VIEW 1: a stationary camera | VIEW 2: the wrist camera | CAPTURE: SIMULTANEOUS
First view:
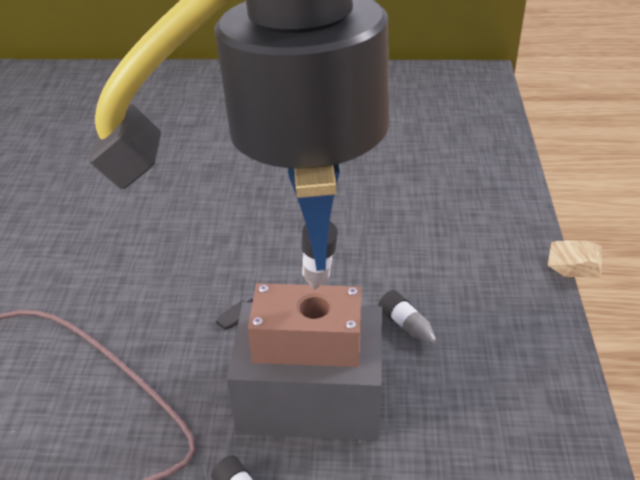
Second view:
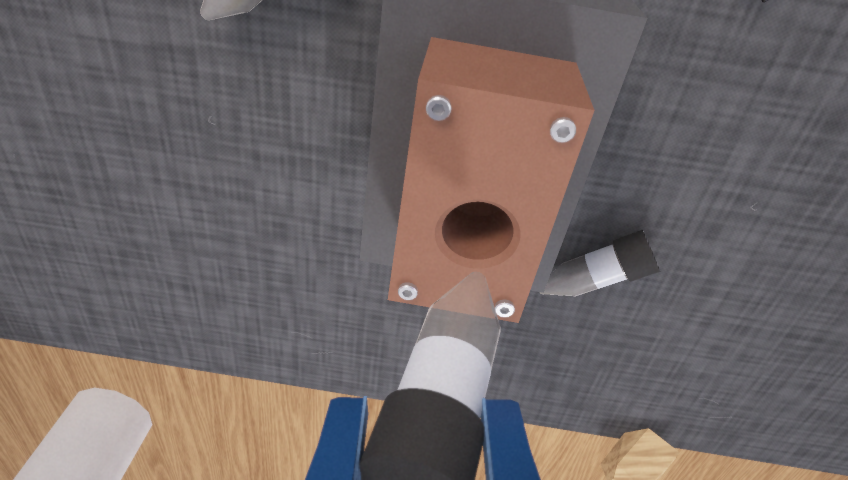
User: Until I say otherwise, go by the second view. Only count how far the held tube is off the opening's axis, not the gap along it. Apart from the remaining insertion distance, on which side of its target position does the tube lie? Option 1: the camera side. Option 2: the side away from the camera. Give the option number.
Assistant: 2
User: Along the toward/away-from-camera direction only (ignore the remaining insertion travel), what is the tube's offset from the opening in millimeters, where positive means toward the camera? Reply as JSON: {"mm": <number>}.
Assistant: {"mm": -0.8}
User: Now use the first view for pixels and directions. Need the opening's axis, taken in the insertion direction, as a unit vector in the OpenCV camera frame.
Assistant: [0.02, 0.76, 0.65]
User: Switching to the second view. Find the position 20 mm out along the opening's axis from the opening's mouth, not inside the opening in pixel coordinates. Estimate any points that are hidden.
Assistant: (475, 285)
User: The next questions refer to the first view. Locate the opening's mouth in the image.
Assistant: (314, 305)
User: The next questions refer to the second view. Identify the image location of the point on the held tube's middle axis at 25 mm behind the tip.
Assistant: (452, 360)
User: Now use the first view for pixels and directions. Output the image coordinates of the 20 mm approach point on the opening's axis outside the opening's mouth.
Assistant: (313, 282)
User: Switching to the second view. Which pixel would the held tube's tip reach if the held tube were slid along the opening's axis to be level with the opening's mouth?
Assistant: (478, 238)
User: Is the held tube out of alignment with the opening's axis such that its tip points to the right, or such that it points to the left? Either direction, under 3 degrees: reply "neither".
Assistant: Right
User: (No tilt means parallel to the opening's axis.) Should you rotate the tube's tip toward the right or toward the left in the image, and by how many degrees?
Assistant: Toward the left, 11°
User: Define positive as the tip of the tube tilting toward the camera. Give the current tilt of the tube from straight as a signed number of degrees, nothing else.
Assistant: 4
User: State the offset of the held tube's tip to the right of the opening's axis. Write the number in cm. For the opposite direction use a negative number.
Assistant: 0.04
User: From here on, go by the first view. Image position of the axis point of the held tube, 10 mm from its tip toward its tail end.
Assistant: (315, 276)
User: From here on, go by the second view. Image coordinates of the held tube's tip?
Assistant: (477, 278)
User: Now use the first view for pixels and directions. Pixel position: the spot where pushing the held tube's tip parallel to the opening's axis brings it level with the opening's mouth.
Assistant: (315, 305)
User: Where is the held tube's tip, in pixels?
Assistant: (314, 286)
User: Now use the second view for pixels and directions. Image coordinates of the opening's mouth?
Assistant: (477, 235)
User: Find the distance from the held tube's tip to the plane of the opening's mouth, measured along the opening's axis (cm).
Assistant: 1.62 cm
